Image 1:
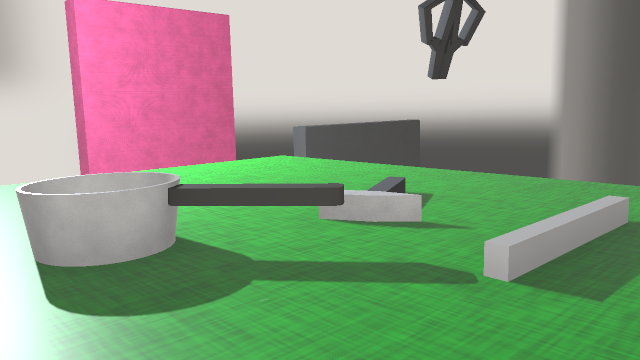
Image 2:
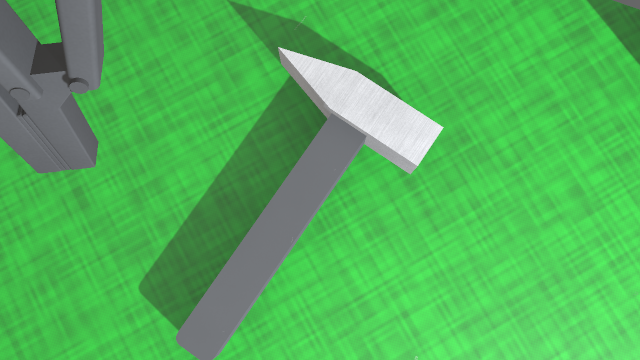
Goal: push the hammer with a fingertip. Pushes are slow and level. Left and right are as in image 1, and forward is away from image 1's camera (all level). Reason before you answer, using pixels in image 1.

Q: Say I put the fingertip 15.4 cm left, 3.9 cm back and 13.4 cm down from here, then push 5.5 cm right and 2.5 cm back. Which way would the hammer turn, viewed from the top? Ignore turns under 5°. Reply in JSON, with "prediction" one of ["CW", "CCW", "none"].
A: Center of mass: (363, 204)
Path: (299, 206) to (352, 210)
The line of the push goes through the center of mass.
That leaves almost no lever to turn it.
Answer: {"prediction": "none"}
